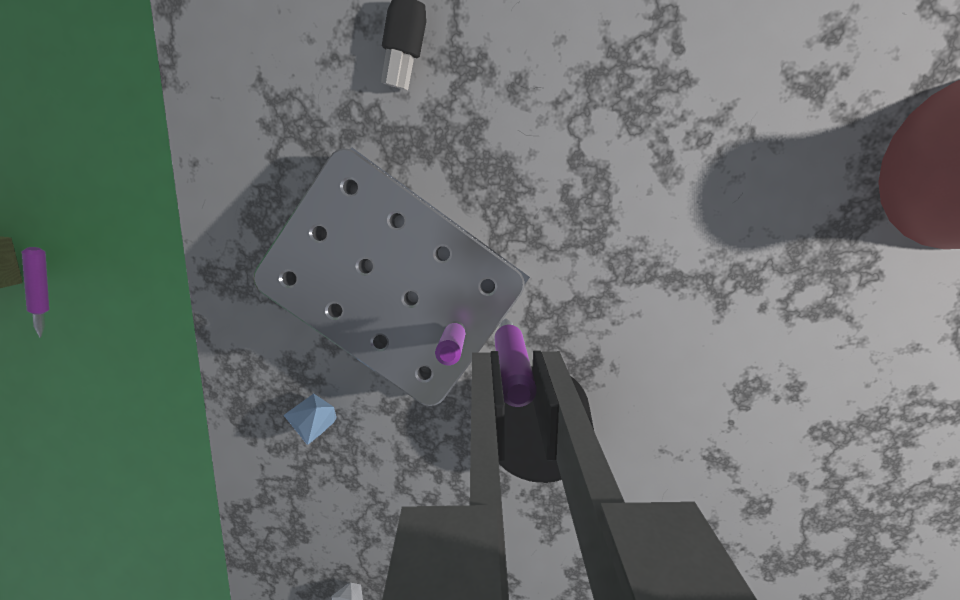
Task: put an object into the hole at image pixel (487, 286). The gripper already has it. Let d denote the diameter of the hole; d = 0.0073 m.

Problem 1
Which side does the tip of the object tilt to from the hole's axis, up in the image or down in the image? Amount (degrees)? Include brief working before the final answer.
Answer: Tip at (505, 319)
50 mm back along its center line: (515, 377)
If it were straight, that would be at (512, 347)
The difference has a component of 30.3 px down in the image
At about 3.29 px/mm, that's 30.3 / 3.29 = 9.2 mm
Its tail end leans asin(9.2 / 50) = 11° that way, so its tip points up in the image
Answer: Up, 11°
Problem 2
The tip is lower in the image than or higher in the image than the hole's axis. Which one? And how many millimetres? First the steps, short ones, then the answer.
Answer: Tip at (505, 319), hole at (487, 286)
Gap along the axis ≈ 40.3 mm
Pushed straight in, it lands at (501, 305)
Its miss has a component of 19.2 px down in the image
Scale that way ≈ 2.01 px/mm
Offset = 19.2 / 2.01 = 9.6 mm
Answer: Lower, 9.6 mm
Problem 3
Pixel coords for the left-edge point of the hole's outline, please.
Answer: (480, 286)
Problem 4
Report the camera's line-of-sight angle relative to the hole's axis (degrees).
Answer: 5°
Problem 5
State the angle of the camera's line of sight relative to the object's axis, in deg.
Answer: 21°
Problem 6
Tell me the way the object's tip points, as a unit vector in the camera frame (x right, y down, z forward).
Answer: [-0.01, -0.30, 0.95]
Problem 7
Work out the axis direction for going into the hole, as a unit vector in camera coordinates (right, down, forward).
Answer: [0.01, -0.12, 0.99]
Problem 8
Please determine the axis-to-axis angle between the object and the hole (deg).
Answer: 11°
